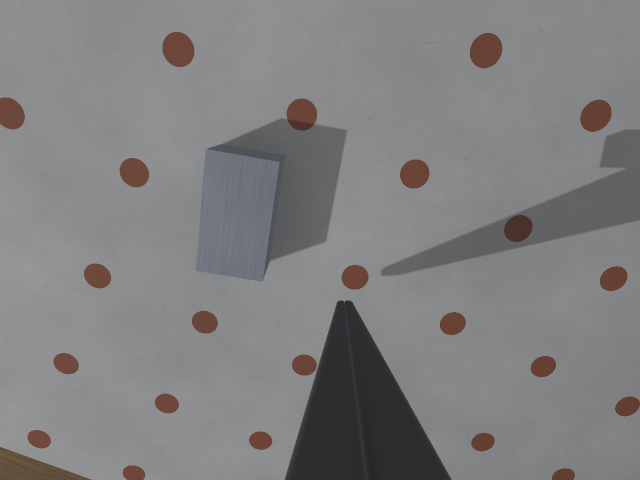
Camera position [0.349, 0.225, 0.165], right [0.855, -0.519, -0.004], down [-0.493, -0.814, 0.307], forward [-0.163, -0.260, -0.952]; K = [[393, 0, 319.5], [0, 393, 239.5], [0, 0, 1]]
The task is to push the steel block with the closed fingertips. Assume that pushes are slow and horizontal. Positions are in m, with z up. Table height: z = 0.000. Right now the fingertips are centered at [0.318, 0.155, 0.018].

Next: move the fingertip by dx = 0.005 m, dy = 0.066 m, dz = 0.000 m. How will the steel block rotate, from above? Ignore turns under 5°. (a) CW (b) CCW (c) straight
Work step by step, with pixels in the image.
The push goes from [344, 303] to [265, 160].
In the image, it goes mostly up.
The center of mass is at [241, 211]. Projected to the push's height, it's at [238, 215].
The push's line passes right of the center of mass.
Pushing up, right of the center of mass, turns it counterclockwise.
Answer: b
